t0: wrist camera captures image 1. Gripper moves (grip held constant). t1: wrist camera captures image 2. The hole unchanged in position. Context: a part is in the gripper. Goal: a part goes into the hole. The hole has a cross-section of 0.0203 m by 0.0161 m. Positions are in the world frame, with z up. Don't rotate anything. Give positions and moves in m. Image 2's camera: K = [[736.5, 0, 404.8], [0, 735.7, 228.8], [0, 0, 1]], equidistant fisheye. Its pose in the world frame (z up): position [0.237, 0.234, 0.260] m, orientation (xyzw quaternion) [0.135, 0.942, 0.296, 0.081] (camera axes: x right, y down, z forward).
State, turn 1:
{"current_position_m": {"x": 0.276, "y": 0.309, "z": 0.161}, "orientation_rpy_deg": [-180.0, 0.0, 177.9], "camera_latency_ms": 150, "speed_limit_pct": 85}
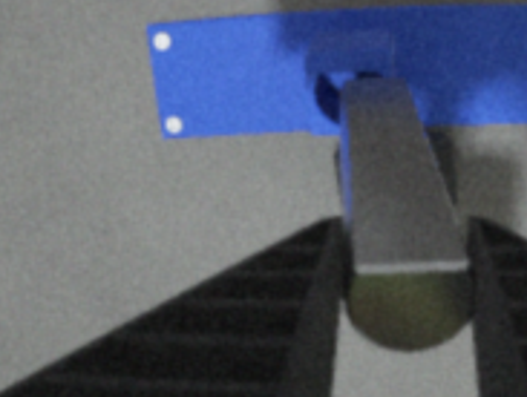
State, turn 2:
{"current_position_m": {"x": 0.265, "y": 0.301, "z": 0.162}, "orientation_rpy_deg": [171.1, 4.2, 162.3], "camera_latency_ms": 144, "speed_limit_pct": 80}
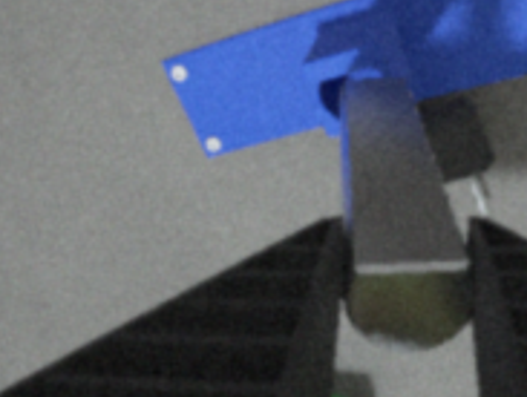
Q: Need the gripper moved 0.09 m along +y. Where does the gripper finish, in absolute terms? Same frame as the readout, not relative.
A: {"x": 0.265, "y": 0.391, "z": 0.162}
